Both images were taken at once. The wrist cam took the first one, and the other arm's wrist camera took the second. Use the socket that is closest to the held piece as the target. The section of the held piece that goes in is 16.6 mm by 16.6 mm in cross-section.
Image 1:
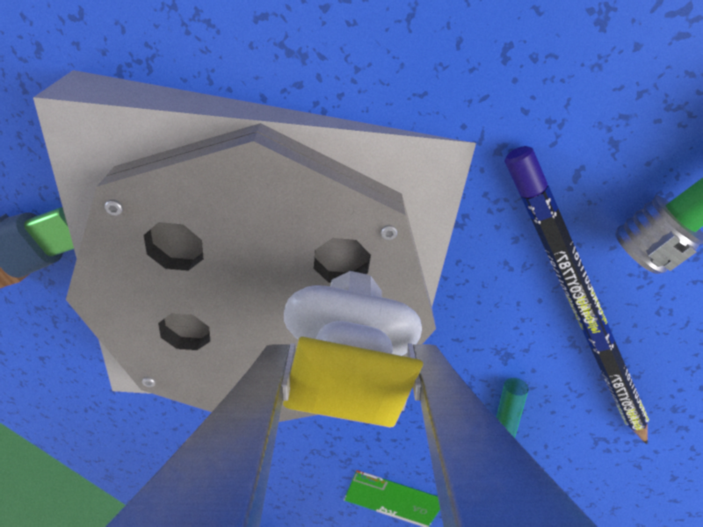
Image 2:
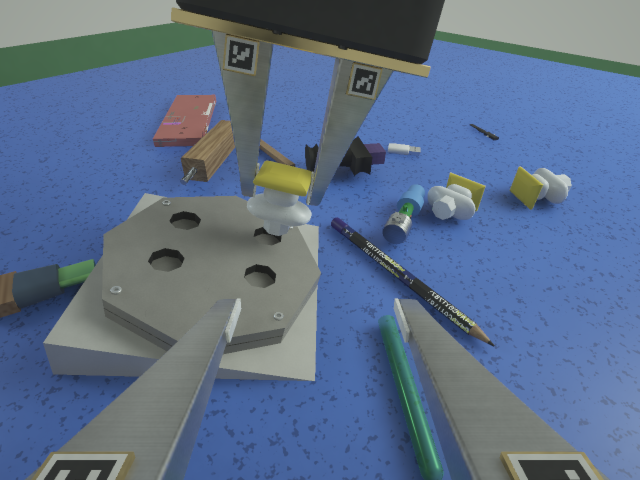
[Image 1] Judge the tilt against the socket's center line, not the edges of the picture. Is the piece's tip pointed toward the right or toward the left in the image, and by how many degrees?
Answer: Toward the right, 2°

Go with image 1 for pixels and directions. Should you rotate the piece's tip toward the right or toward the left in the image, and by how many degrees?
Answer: Toward the left, 2°

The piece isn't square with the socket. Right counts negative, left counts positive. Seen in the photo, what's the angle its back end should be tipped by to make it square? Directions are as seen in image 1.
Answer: -2°

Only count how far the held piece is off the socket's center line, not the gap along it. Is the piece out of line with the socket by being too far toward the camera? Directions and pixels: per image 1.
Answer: No

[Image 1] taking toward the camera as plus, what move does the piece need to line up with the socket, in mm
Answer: +4.1 mm

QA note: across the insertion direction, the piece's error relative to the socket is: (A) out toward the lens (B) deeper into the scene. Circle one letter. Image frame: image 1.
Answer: B

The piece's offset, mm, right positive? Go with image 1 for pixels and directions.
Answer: 4.3 mm

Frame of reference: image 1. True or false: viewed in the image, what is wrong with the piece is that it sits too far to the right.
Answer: True
